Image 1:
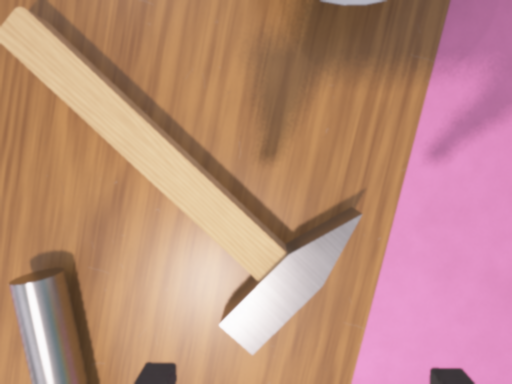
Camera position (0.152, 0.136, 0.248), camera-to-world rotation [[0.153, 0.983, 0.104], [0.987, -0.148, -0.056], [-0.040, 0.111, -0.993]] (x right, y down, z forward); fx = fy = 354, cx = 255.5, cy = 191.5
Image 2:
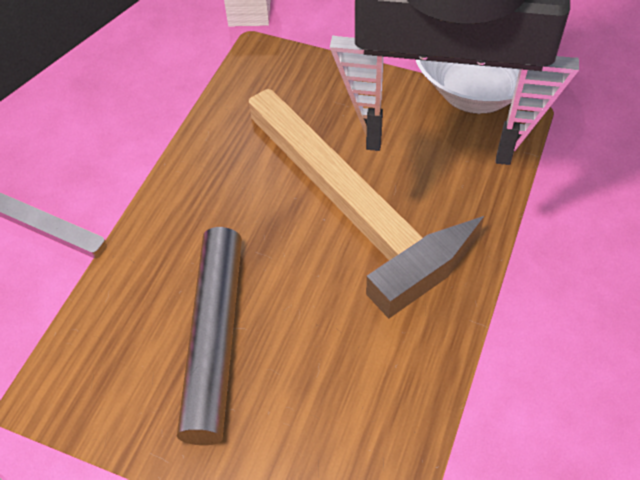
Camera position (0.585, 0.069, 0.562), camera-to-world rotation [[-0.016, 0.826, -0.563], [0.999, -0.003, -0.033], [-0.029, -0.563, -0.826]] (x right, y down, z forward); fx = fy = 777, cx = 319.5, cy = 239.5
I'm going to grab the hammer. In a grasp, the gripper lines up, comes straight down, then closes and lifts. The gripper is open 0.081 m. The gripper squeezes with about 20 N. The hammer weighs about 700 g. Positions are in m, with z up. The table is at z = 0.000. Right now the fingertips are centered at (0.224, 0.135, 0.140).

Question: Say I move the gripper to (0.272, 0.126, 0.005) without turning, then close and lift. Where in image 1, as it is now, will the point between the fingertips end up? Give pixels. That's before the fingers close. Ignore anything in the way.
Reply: (282, 320)

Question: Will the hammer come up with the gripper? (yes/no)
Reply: no
